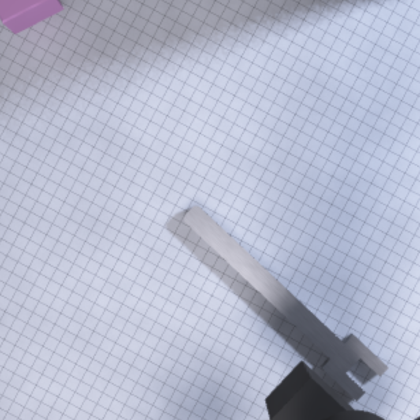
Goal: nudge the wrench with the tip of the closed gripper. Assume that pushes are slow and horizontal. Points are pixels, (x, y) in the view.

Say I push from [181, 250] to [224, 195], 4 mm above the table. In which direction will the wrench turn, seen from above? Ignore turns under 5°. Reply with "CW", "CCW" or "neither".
CW
